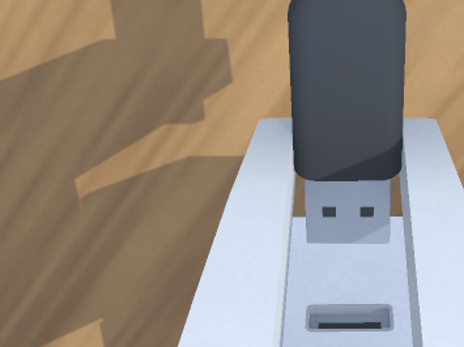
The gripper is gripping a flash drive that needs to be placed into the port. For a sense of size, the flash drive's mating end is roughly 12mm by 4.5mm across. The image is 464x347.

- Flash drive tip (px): (348, 234)
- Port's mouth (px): (349, 317)
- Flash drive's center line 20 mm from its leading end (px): (347, 116)
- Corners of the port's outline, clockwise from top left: (309, 307), (388, 306), (390, 328), (309, 329)
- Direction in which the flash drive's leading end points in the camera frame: [0.00, 0.88, 0.48]
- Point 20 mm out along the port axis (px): (349, 211)
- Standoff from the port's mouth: 14.6 mm
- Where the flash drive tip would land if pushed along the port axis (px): (348, 310)
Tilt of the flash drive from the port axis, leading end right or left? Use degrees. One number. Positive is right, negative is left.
0
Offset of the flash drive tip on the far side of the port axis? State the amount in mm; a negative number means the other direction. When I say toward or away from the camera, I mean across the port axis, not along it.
1.7
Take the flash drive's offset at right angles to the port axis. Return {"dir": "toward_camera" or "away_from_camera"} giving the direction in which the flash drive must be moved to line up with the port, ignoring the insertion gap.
{"dir": "toward_camera"}
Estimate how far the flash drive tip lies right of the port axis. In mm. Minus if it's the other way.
-0.2
